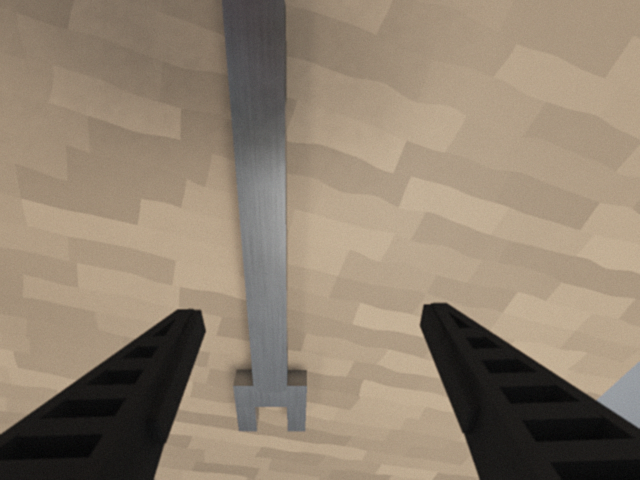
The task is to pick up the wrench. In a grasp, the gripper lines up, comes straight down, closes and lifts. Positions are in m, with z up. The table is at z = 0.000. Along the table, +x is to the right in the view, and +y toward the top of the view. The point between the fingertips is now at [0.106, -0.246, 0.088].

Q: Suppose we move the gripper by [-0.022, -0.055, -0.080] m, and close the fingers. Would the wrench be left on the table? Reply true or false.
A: false

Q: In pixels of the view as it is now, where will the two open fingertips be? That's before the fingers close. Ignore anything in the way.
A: [219, 294] and [325, 292]
